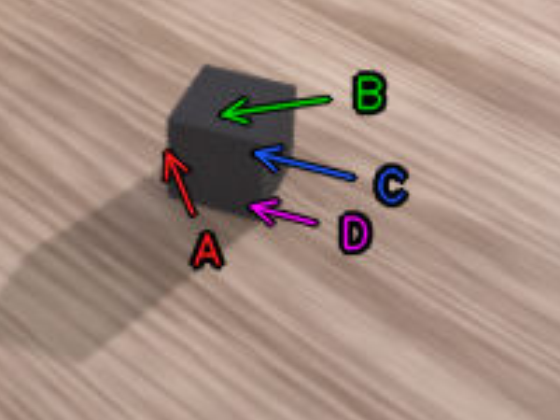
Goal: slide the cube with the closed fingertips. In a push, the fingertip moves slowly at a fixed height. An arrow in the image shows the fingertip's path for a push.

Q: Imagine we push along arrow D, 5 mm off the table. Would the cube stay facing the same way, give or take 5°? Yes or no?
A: No
